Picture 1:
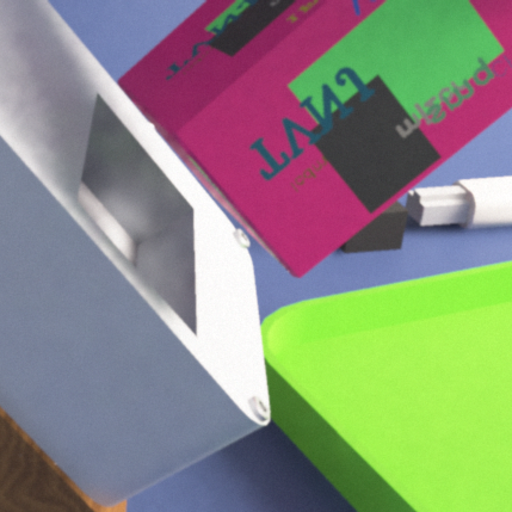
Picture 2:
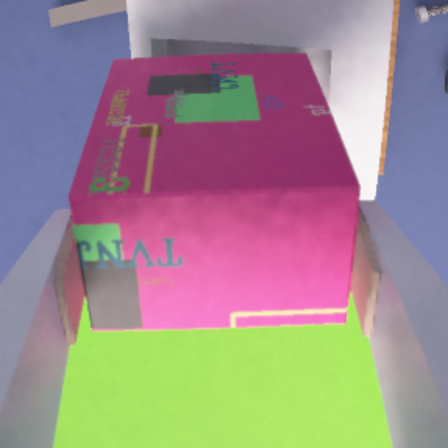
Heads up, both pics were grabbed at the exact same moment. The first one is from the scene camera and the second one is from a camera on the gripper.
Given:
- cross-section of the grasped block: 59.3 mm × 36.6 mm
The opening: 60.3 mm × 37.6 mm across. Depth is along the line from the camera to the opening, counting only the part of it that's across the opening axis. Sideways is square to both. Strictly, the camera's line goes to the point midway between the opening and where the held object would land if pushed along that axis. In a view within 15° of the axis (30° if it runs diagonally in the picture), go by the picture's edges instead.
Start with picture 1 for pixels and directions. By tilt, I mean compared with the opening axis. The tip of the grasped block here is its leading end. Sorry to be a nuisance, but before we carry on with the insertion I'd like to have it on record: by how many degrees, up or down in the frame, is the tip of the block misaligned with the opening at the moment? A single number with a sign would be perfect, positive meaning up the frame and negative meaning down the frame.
-6°

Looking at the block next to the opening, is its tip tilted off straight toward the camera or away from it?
Its tip is tilted off toward the camera.

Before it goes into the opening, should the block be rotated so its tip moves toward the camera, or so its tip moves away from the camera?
It should be rotated so its tip moves away from the camera.

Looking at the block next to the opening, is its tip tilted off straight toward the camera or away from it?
Its tip is tilted off toward the camera.

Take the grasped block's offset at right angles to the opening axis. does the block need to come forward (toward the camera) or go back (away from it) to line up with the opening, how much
back, 6 mm

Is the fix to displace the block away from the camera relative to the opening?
Yes
